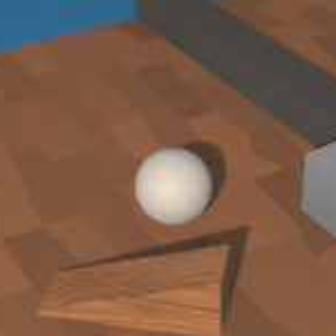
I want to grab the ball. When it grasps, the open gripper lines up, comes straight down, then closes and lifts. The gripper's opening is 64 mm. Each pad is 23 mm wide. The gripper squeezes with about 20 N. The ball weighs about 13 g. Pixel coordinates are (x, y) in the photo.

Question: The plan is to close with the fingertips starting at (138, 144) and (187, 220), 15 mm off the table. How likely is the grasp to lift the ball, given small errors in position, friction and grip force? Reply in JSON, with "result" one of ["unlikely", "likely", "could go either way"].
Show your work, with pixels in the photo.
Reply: Way in: clear.
The fingers overlap it by 20 mm from their tips.
Width at the pads: 34 mm
Once gripped, the pads press on it head-on.
Weight: about 13 g
Center of mass: (173, 186), 2 mm horizontally from the middle of where it's gripped
The pads can hold that.
Answer: {"result": "likely"}
